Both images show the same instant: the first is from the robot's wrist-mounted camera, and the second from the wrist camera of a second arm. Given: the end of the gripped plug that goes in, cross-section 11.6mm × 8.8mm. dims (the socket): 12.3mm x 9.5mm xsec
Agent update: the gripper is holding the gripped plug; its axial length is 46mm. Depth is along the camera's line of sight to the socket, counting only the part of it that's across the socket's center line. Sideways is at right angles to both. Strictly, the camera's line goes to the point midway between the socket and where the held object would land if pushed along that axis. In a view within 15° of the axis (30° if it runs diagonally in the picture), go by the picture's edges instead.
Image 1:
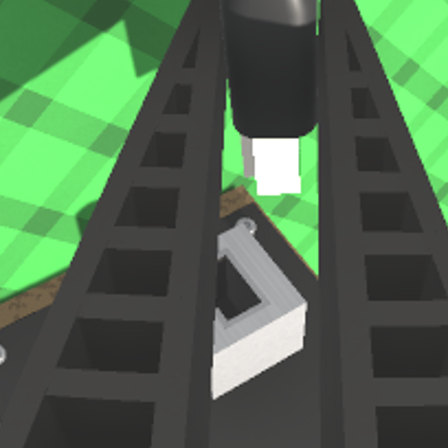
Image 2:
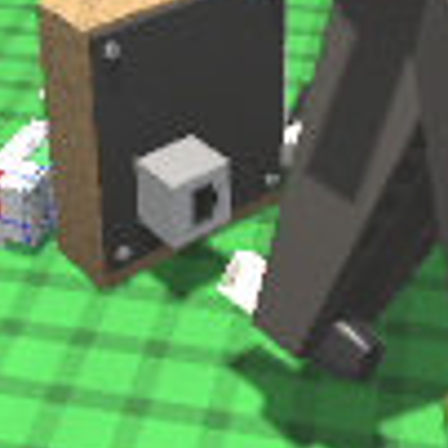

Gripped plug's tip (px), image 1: (278, 165)
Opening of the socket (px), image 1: (226, 287)
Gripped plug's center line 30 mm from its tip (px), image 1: (271, 34)
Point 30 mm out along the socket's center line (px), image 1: (221, 185)
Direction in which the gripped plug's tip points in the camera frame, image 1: [0.03, 0.69, 0.72]
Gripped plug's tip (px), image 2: (234, 270)
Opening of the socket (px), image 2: (202, 205)
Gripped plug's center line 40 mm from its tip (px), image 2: (349, 349)
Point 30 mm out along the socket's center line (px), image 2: (272, 257)
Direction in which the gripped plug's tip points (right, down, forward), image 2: [-0.66, -0.34, 0.67]
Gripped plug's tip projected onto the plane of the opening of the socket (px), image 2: (171, 221)
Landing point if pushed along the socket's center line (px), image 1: (276, 258)
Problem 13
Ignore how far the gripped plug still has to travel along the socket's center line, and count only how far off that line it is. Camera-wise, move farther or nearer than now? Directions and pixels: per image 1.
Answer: Nearer
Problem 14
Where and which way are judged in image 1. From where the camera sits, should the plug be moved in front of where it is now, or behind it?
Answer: in front
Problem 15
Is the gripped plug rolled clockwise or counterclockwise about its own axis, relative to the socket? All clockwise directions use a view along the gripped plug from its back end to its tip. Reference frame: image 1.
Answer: Clockwise
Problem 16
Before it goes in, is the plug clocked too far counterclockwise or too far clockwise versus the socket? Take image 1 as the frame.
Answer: clockwise
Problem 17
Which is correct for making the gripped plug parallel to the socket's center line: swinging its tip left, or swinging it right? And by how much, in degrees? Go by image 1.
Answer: Left, 3.2°
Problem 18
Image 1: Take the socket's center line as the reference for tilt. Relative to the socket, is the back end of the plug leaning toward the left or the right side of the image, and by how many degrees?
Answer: Toward the left side, 3.2 degrees
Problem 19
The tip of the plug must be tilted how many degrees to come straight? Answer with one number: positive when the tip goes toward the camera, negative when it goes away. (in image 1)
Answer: +2.3°
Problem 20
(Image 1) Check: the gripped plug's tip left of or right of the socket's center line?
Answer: Right
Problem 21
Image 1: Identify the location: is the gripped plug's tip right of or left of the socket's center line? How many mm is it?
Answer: Right, 9.0 mm
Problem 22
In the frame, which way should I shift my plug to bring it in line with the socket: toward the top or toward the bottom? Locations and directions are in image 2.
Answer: top
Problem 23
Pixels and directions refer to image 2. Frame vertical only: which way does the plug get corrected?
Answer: Toward the top
